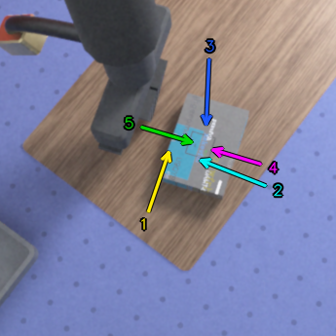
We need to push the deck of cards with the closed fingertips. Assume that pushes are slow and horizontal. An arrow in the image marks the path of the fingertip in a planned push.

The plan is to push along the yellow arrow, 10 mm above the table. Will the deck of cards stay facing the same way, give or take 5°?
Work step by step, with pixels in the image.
The push goes from (148, 211) to (168, 152).
In the image, it goes mostly up.
The center of mass is at (204, 145).
The push's line passes left of the center of mass.
Pushing up, left of the center of mass, turns it clockwise.
Answer: No.
